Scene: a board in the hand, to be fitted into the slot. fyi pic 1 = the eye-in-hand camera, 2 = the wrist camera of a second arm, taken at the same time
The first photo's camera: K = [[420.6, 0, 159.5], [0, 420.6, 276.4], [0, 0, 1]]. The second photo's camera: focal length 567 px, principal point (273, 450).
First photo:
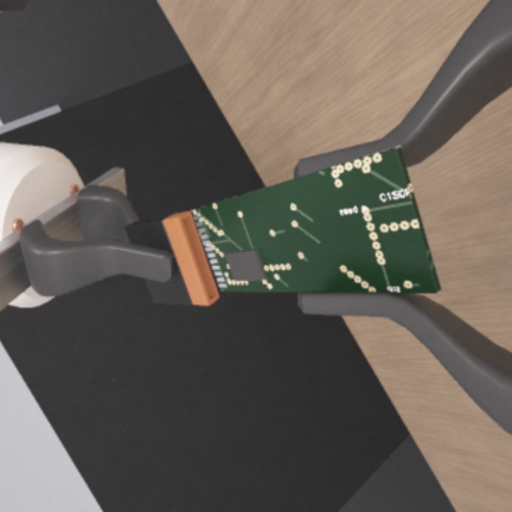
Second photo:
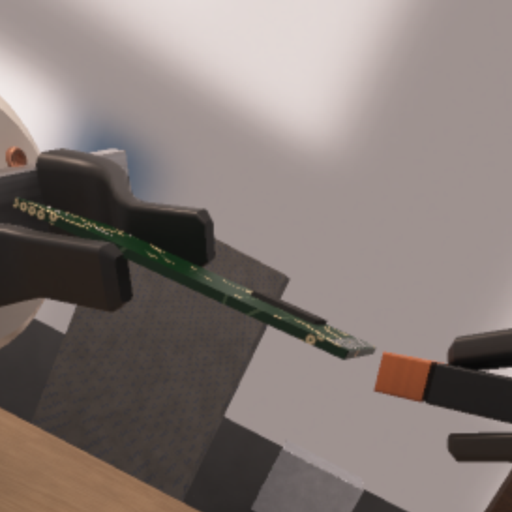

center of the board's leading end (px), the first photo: (207, 251)
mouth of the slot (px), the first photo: (199, 259)
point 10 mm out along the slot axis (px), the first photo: (224, 257)
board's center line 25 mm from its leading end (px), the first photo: (264, 243)
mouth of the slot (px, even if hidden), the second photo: (400, 372)
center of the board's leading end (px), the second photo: (362, 353)
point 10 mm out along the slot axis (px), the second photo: (345, 360)
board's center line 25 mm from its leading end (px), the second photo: (236, 294)
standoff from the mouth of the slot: 6.3 mm
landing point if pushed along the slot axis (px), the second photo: (398, 360)
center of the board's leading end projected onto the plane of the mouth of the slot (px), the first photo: (192, 252)
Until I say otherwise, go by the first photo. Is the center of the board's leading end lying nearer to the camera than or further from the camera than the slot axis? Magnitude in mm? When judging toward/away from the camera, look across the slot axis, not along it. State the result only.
3.0 mm nearer
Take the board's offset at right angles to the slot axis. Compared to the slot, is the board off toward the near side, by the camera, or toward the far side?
Toward the near side, 3.0 mm.
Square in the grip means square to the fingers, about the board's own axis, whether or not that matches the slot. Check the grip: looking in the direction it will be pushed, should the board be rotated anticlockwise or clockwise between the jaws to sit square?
It should be rotated clockwise between the jaws.
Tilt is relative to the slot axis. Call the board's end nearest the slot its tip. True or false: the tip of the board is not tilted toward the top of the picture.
True
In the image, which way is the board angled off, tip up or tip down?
Tip down
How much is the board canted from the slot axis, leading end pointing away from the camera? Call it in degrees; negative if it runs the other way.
14
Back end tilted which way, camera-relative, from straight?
Toward the camera.
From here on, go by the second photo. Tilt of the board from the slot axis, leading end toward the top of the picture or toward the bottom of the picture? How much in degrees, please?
12° down
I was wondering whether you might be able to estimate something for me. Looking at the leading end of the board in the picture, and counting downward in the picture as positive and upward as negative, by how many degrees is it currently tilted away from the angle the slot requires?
+12°
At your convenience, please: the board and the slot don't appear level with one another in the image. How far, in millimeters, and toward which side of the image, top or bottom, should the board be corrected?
Toward the bottom, 1.9 mm
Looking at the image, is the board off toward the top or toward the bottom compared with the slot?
It's off toward the top of the image.
